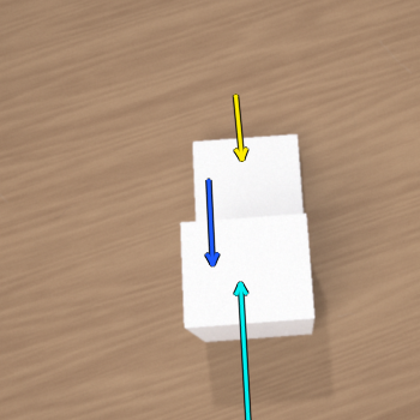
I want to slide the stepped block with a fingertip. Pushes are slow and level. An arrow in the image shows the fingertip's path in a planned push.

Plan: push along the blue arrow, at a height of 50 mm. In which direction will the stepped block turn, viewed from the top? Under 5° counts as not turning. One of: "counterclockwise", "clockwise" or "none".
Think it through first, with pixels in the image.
The push goes from (208, 180) to (212, 264).
In the image, it goes mostly down.
The center of mass is at (251, 261). Projected to the push's height, it's at (247, 251).
The push's line passes left of the center of mass.
Pushing down, left of the center of mass, turns it counterclockwise.
Answer: counterclockwise
